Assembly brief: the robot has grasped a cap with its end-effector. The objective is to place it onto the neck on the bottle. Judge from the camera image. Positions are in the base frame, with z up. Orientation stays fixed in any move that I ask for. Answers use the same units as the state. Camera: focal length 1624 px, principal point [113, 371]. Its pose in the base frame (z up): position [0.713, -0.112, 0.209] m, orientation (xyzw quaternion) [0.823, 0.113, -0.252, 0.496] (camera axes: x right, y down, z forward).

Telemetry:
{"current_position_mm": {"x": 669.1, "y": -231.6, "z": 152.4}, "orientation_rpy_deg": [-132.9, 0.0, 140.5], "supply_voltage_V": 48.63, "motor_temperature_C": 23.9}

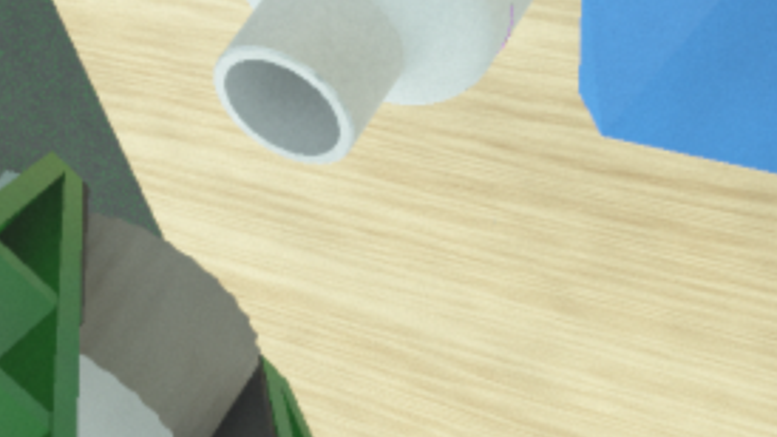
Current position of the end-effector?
{"x": 669.1, "y": -231.6, "z": 152.4}
